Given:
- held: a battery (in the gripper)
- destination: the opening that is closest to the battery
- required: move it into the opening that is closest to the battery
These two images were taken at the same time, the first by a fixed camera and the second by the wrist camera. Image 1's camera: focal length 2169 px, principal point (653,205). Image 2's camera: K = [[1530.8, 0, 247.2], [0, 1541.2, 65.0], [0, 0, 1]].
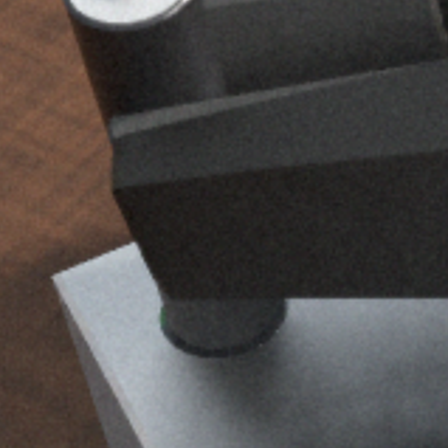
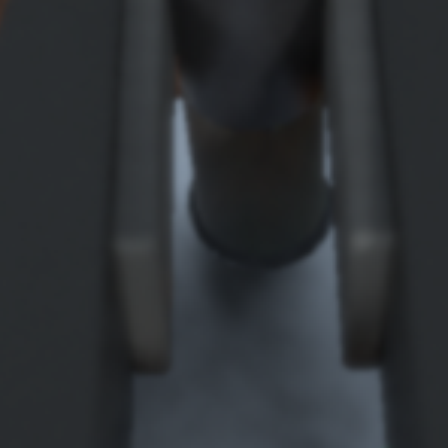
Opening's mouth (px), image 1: (224,309)
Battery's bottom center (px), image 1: (223,305)
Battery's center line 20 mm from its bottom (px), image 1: (184,171)
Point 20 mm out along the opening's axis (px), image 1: (185,158)
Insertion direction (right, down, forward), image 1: [0.03, 0.70, 0.72]
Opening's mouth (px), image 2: (261,203)
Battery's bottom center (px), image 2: (260,199)
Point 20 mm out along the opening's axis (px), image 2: (281,63)
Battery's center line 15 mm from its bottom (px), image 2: (254,97)
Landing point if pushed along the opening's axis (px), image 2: (260,203)
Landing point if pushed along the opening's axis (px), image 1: (224,310)
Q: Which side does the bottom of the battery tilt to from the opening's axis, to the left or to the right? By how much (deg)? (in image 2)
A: 6 deg right
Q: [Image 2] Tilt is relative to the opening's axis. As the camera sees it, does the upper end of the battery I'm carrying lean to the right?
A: No
